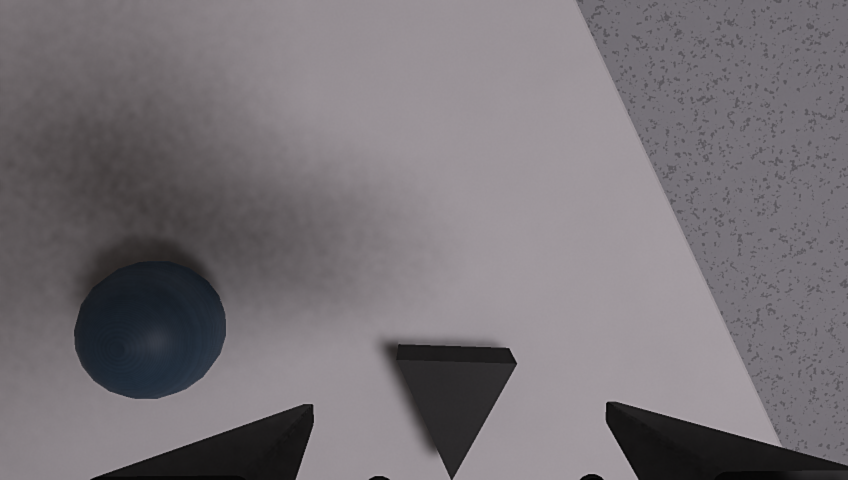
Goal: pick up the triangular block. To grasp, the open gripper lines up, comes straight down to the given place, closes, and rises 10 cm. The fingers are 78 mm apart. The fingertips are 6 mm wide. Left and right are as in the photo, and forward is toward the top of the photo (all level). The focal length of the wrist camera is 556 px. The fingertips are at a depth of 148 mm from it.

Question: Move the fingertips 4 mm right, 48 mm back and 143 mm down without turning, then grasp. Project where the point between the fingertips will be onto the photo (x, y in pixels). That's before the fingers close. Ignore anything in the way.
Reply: (447, 386)

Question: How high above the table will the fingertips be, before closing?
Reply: 7 mm

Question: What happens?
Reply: It's held firmly, and lifts cleanly.

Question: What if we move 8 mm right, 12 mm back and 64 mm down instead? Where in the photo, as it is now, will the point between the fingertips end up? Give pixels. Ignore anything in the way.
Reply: (467, 371)

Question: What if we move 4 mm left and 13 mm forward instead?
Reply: (446, 366)

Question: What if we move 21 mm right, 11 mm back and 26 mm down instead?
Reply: (520, 412)

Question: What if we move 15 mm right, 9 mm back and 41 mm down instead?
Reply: (495, 387)
